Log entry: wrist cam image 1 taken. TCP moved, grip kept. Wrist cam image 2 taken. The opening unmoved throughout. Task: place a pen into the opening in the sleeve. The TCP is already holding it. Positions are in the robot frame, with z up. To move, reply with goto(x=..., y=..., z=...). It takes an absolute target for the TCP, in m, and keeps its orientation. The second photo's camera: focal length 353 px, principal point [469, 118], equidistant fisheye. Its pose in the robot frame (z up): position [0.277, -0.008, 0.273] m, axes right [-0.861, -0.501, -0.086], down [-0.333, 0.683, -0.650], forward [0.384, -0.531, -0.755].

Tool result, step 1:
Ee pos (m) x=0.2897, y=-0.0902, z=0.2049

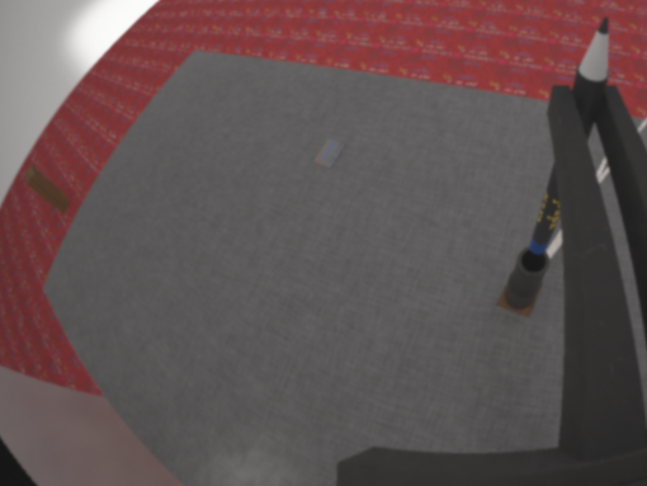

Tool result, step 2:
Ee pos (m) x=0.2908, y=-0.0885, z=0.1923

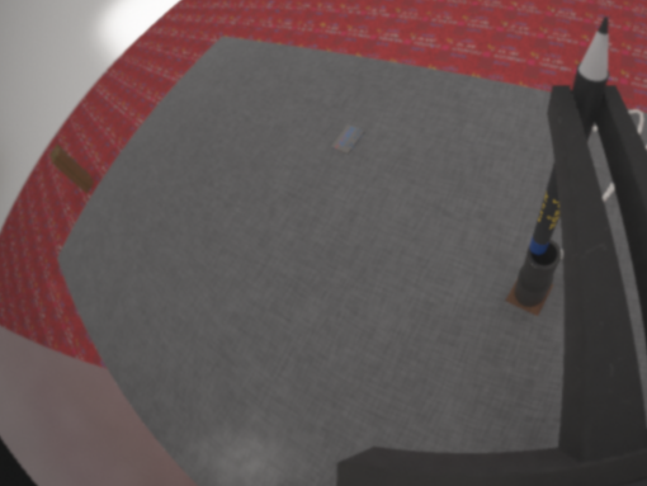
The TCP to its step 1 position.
goto(x=0.2897, y=-0.0902, z=0.2049)

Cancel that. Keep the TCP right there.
goto(x=0.2908, y=-0.0885, z=0.1923)
